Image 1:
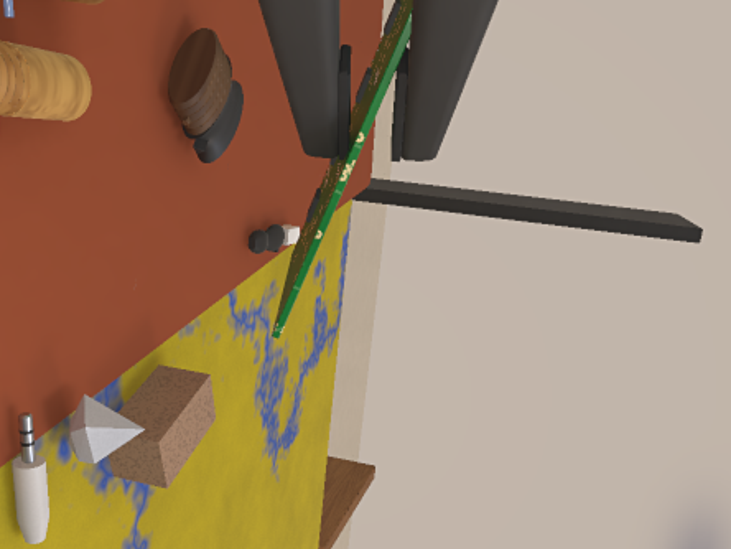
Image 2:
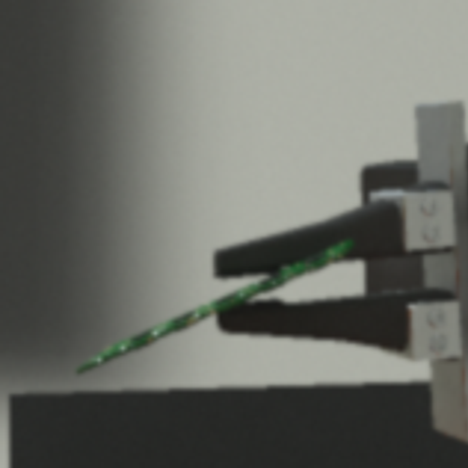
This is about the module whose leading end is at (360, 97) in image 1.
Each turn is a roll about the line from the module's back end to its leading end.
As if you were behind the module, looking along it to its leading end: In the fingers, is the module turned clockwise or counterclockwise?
Clockwise

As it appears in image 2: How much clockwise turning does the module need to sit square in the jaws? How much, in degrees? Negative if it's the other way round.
22

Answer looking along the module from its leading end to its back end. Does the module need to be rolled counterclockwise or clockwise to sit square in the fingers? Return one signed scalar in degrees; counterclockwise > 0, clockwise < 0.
-22

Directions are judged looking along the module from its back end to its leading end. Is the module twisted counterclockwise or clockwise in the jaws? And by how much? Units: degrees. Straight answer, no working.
Clockwise, 22°
